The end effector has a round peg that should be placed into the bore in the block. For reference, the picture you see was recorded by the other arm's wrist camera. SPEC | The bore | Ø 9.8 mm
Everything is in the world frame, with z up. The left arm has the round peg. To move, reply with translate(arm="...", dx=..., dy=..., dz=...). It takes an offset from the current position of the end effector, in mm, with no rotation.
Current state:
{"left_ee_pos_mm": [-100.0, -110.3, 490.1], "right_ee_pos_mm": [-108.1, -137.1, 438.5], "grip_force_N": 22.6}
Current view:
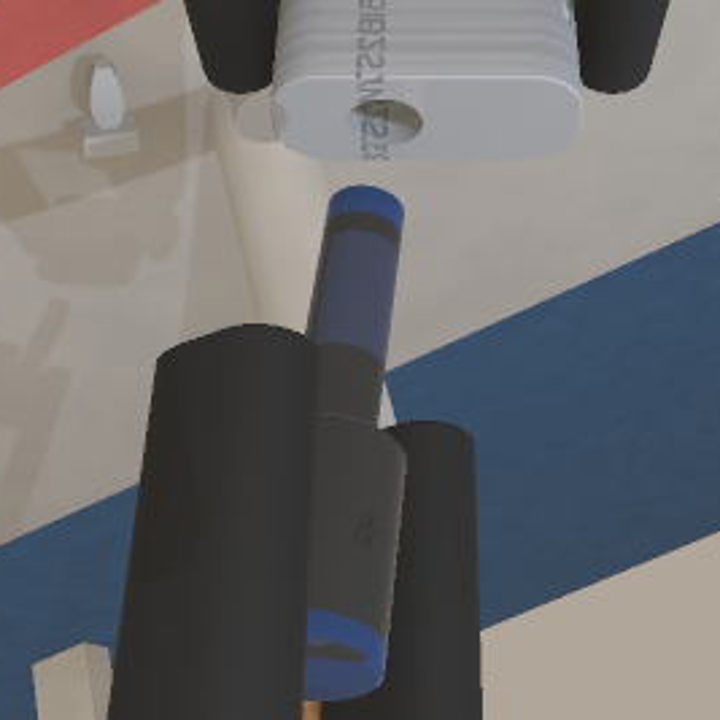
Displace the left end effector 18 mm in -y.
translate(arm="left", dx=0.0, dy=-18.0, dz=0.0)
